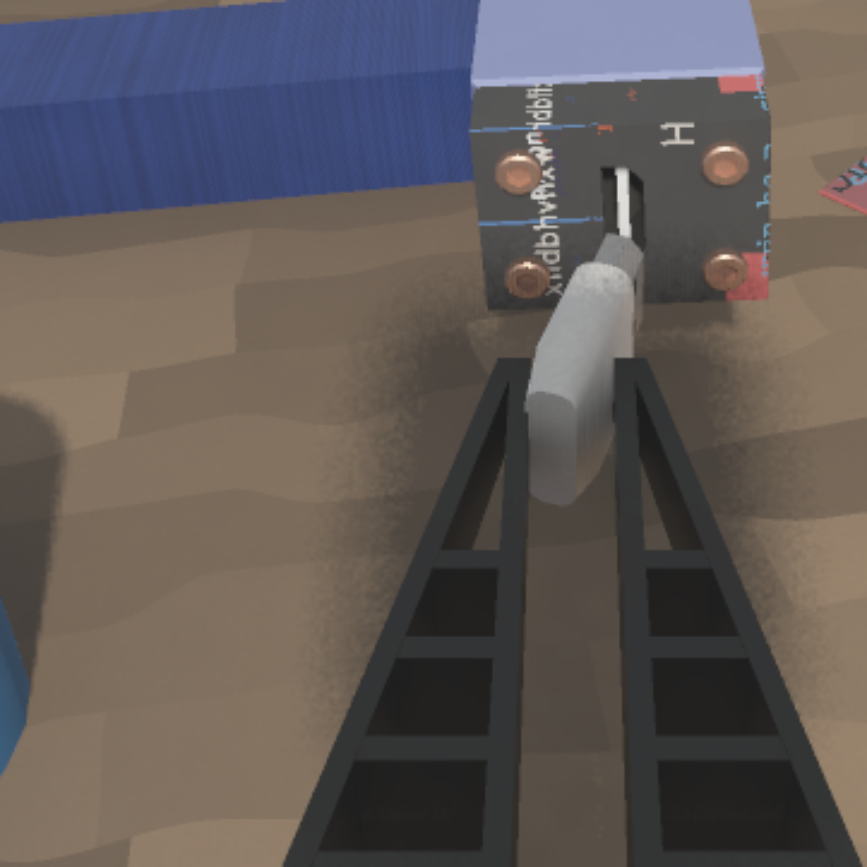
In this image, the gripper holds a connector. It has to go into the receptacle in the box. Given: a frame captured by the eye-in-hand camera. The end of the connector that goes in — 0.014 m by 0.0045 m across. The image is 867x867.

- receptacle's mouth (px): (624, 216)
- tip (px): (625, 282)
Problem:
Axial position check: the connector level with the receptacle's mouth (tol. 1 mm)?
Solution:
no
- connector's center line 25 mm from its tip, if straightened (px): (632, 432)
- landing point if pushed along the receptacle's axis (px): (623, 248)
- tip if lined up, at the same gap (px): (625, 249)
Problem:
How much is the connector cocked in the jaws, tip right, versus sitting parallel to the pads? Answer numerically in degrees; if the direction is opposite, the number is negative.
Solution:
17
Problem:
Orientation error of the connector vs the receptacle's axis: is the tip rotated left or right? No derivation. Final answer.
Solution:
right
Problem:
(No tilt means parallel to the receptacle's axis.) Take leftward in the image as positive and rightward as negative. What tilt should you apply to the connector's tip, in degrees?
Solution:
17°
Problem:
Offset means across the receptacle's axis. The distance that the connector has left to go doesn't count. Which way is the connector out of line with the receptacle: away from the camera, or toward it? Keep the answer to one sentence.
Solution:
It is out of line away from the camera.
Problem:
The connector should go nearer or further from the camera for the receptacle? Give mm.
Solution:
Nearer, 5 mm.
